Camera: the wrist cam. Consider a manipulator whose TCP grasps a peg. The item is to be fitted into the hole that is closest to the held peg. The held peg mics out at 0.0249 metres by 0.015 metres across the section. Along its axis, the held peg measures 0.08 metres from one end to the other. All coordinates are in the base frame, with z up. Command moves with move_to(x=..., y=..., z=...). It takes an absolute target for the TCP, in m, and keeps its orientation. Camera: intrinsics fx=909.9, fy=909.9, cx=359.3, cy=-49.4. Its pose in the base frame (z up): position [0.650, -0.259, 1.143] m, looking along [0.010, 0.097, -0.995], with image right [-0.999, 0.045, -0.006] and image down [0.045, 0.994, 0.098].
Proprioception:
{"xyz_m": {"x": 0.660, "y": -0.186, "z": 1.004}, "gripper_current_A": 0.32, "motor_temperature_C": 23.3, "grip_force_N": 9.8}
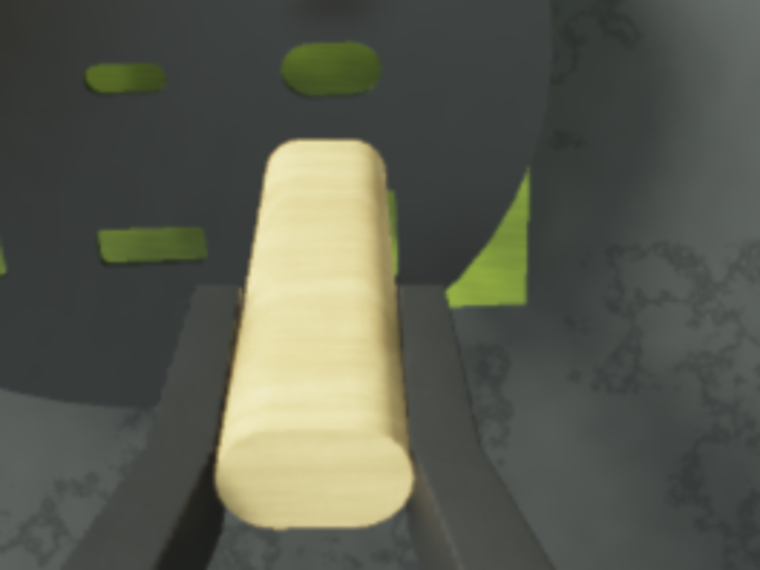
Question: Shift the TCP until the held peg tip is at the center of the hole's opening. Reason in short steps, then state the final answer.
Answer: Now at {"x": 0.660, "y": -0.186, "z": 1.004}
Move by {"x": 0.000, "y": -0.012, "z": -0.043}
x: 0.660 + 0.000 = 0.660
y: -0.186 - 0.012 = -0.198
z: 1.004 - 0.043 = 0.961
Answer: move_to(x=0.660, y=-0.198, z=0.961)

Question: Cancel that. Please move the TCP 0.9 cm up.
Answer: move_to(x=0.660, y=-0.186, z=1.013)
